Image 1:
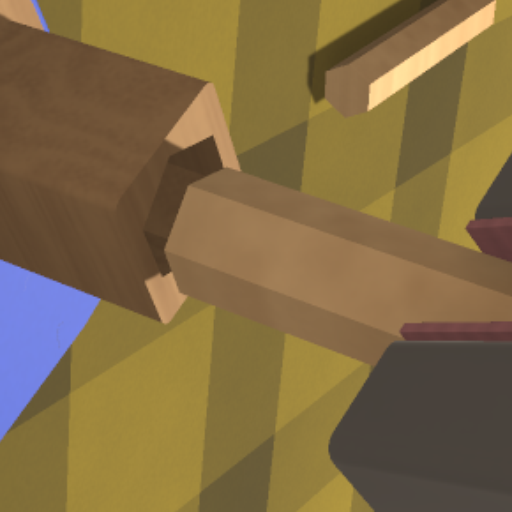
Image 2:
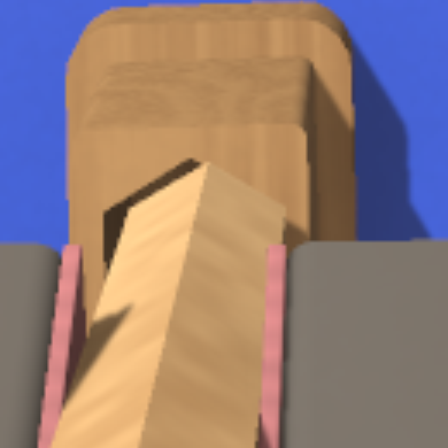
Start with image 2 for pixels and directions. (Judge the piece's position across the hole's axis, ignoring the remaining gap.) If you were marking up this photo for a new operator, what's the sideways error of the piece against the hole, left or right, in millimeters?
Right, 1 mm

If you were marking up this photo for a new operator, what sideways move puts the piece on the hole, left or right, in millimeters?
Left, 1 mm

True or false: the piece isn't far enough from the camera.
True

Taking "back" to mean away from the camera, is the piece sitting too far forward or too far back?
too far forward

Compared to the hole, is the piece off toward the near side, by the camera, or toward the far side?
Toward the near side, 1 mm.

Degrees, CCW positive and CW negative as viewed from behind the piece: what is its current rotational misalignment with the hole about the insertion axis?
-1.6°
